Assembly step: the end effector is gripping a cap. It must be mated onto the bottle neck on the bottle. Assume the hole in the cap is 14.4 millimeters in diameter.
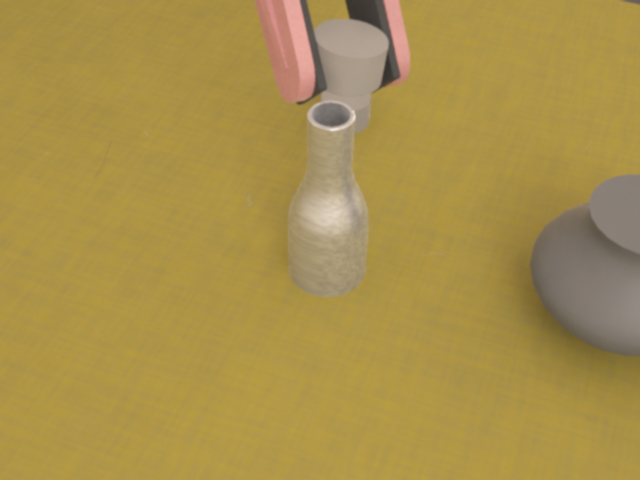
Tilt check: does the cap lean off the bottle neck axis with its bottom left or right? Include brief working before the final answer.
Bottom at (344, 76)
10 mm back along its center line: (350, 43)
If it were straight, that would be at (346, 44)
The difference has a component of 4.3 px right
At about 3.92 px/mm, that's 4.3 / 3.92 = 1.1 mm
Its upper end leans asin(1.1 / 10) = 6° that way, so its bottom points left
Answer: Left
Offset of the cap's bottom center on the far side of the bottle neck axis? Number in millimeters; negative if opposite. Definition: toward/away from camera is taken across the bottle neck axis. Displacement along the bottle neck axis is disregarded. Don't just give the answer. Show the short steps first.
Bottom at (344, 76), bottle neck at (331, 114)
Gap along the axis ≈ 18.1 mm
Pushed straight on, it lands at (342, 130)
Its miss has a component of 15.6 px towards the camera
Scale that way ≈ 2.24 px/mm
Offset = 15.6 / 2.24 = 7.0 mm
Answer: -7.0
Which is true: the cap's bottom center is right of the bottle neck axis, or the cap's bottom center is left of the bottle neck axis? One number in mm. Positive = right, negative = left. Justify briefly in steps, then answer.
Bottom at (344, 76), bottle neck at (331, 114)
Gap along the axis ≈ 18.1 mm
Pushed straight on, it lands at (342, 130)
Its miss has a component of 11.9 px right
Scale that way ≈ 3.57 px/mm
Offset = 11.9 / 3.57 = 3.3 mm
Answer: 3.3
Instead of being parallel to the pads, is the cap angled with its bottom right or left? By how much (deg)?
0 degrees
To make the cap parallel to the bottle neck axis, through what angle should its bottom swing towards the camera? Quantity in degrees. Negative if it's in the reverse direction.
-4
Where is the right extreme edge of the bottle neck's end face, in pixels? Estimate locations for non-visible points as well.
(355, 115)
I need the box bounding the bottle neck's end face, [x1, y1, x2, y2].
[307, 100, 354, 129]
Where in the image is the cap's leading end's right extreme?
(380, 81)
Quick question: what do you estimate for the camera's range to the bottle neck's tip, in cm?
25.6 cm
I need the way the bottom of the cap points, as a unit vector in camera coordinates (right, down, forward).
[-0.13, 0.74, 0.66]
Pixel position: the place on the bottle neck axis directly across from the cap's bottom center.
(332, 60)
